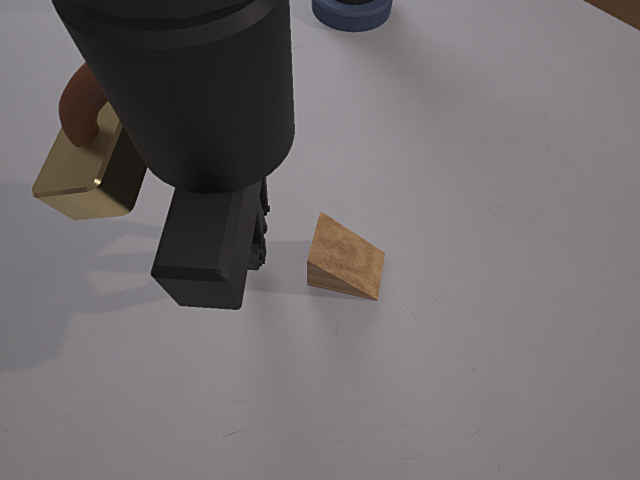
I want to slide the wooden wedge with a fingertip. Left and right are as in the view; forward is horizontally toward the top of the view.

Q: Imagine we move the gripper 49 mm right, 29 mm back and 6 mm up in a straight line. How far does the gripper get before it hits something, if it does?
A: About 34 mm
